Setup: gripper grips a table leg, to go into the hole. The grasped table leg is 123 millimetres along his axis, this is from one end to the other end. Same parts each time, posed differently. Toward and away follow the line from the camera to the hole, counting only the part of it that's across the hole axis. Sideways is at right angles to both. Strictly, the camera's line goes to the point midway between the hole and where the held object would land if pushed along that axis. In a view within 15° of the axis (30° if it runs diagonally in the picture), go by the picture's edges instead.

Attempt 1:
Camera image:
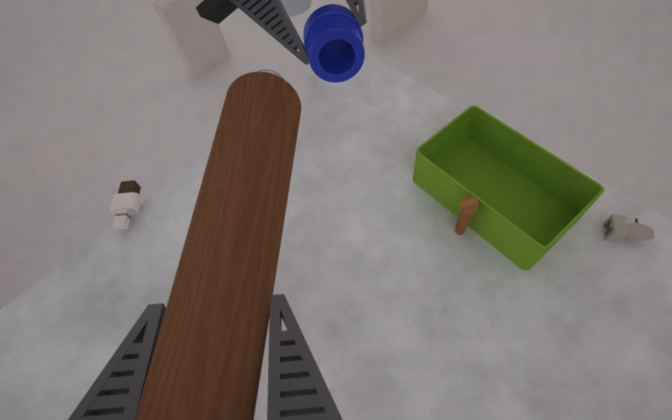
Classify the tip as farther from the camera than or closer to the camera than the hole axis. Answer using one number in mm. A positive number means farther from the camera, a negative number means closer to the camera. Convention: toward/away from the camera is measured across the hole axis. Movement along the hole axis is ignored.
-3.1
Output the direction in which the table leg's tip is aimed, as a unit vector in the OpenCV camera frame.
[0.00, -0.74, 0.67]
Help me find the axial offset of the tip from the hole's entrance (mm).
26.7

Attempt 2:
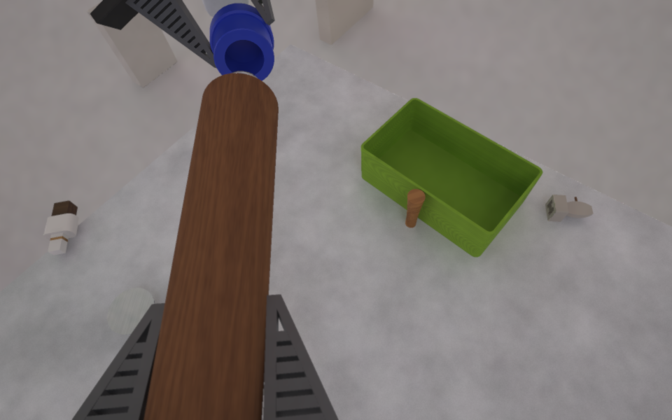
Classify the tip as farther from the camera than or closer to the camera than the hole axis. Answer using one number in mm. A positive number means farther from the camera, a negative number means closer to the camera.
2.0
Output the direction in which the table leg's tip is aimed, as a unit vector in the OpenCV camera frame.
[-0.10, -0.73, 0.67]
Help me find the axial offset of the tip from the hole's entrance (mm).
20.5

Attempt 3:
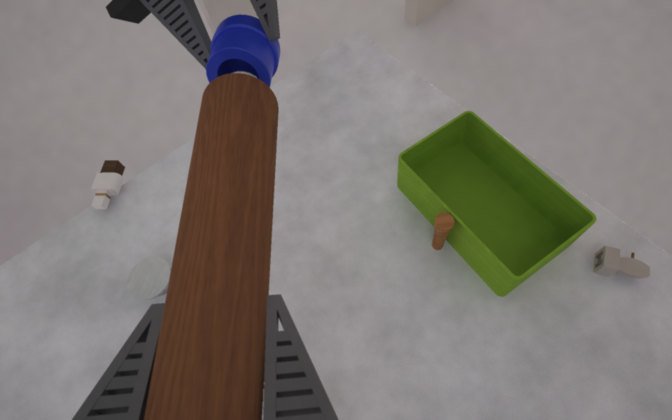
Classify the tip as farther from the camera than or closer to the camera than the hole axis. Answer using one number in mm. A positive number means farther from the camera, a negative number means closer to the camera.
0.9
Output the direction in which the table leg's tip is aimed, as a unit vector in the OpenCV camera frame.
[-0.10, -0.73, 0.67]
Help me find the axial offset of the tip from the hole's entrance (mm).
4.3
